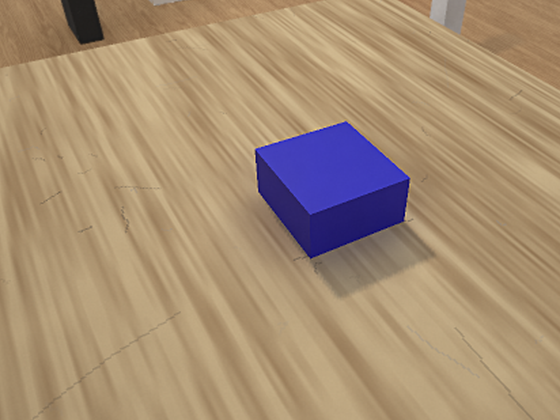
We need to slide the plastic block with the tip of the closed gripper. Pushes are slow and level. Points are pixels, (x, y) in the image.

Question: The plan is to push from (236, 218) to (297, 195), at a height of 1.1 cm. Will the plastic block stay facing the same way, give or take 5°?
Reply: Yes
